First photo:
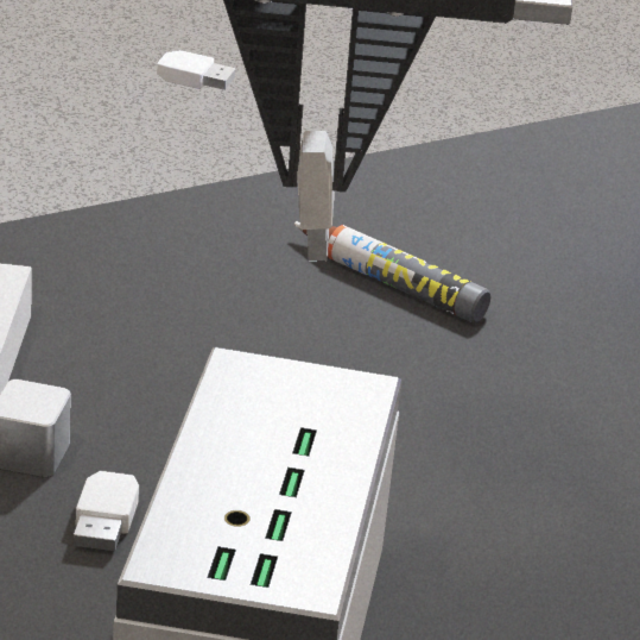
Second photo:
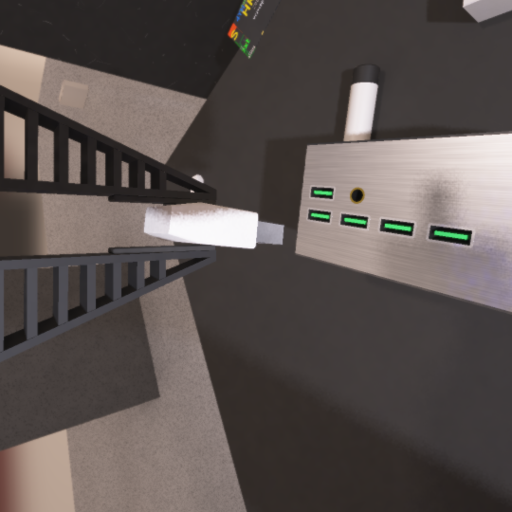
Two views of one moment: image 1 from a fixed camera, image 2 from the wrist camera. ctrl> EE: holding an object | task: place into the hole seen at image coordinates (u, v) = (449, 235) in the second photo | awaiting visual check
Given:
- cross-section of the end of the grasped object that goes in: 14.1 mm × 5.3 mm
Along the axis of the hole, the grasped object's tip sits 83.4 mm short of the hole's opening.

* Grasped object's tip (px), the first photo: [318, 248]
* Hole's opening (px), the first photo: [304, 441]
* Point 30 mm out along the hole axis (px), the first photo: [311, 364]
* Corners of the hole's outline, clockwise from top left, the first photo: [300, 426], [317, 429], [309, 457], [291, 454]
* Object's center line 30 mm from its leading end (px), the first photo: [314, 156]
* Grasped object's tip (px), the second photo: [265, 234]
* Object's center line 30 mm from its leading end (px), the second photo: [175, 222]
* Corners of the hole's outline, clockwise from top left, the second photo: [430, 225], [472, 230], [469, 245], [428, 238]
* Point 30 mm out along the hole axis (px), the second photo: [414, 236]
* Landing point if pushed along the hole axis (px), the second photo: [404, 230]
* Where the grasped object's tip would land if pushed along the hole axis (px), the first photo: [297, 475]
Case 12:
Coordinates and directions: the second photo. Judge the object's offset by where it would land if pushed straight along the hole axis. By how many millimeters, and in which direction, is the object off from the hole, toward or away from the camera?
17.1 mm away from the camera
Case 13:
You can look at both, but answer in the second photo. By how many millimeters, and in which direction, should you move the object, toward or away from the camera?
17.1 mm toward the camera
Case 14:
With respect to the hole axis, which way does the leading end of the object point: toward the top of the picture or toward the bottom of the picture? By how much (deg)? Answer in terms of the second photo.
Down, 7°
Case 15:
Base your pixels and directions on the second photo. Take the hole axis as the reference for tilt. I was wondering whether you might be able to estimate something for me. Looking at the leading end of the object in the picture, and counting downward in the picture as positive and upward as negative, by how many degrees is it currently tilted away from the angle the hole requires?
+7°
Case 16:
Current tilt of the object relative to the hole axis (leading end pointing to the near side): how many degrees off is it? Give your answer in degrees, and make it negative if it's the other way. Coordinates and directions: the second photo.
-1
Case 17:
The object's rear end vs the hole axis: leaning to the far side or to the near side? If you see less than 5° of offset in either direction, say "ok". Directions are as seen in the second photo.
ok
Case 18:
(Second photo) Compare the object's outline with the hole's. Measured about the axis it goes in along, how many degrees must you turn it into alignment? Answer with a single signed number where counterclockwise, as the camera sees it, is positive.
-8 degrees
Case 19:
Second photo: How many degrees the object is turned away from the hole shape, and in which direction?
8° counterclockwise
